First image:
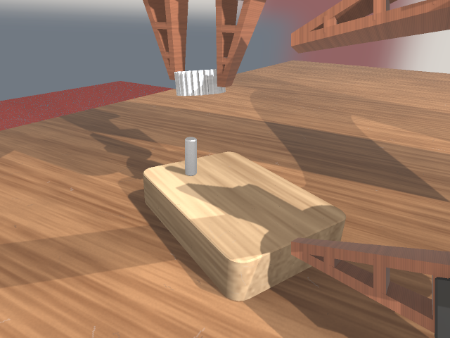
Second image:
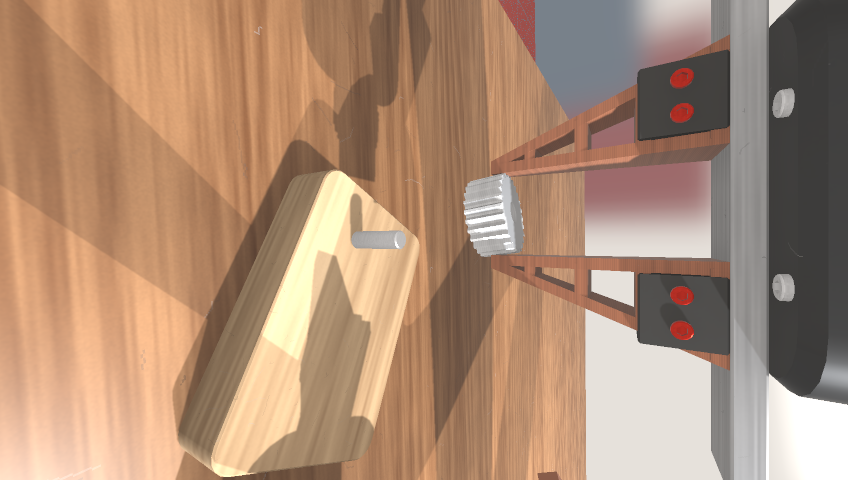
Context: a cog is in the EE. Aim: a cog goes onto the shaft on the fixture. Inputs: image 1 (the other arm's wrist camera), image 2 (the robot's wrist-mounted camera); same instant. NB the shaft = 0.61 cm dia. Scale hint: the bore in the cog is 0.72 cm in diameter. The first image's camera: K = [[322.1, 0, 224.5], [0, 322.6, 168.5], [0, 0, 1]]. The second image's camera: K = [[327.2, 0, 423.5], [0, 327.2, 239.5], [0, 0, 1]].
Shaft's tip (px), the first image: (190, 138)
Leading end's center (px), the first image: (201, 93)
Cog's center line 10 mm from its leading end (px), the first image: (199, 74)
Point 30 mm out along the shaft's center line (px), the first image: (190, 77)
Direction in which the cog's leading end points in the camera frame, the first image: [0.06, 0.95, 0.30]
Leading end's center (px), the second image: (478, 219)
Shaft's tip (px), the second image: (401, 239)
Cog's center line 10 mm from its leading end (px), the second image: (507, 213)
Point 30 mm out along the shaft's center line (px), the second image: (490, 239)
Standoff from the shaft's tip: 19 mm
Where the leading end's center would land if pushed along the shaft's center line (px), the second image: (431, 220)
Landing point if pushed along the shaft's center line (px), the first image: (200, 127)
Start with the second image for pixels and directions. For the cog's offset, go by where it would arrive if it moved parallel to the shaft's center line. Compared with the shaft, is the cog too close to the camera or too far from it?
Too far
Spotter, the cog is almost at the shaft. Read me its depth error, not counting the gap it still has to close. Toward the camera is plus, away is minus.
-20 mm
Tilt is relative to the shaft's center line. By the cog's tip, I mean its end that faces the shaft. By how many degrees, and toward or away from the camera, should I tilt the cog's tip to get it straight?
3 degrees, away from the camera.
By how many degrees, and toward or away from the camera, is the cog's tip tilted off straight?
3 degrees, toward the camera.
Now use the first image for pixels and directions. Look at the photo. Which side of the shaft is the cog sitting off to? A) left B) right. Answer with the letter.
B
